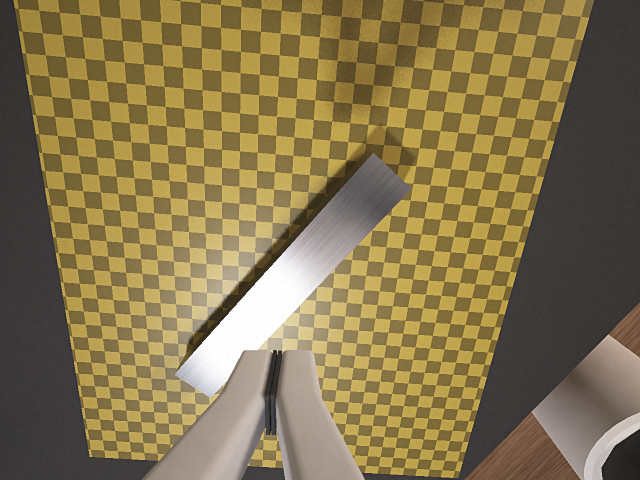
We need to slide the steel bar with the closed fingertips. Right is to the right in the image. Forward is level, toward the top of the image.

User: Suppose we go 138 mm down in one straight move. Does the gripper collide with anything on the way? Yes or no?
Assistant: Yes
